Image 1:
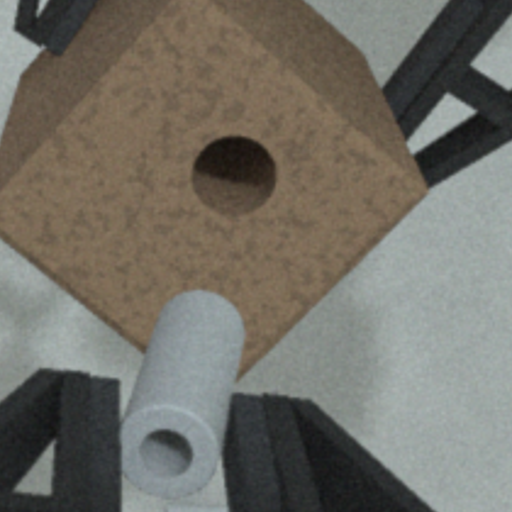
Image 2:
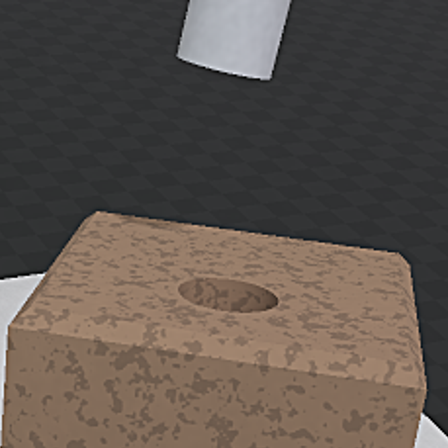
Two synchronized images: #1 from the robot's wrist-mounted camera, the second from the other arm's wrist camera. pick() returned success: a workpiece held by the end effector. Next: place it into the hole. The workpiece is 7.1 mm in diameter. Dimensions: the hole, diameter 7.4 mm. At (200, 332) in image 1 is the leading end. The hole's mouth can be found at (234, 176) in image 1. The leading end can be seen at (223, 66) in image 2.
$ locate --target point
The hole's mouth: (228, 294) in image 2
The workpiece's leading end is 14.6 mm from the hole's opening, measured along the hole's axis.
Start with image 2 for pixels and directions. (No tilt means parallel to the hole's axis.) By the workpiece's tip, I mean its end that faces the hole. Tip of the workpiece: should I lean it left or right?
Right.
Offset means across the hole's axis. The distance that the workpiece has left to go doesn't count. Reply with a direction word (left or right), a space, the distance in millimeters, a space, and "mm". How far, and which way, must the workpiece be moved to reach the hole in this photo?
right 3 mm
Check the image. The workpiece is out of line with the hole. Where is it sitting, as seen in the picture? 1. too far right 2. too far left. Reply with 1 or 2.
2
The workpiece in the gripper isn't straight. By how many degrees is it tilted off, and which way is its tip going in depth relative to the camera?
4°, tip toward the camera
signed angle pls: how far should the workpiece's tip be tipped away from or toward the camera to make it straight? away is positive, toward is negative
+4°
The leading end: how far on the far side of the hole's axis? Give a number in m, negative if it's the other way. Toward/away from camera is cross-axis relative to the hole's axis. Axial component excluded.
0.008
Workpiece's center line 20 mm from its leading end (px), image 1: (168, 445)
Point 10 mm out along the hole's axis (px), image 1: (239, 216)
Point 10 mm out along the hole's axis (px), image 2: (247, 158)
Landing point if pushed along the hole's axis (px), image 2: (199, 257)
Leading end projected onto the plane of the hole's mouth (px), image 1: (196, 263)
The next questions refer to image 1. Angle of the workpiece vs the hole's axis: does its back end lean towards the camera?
Yes
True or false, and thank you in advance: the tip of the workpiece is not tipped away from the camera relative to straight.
False
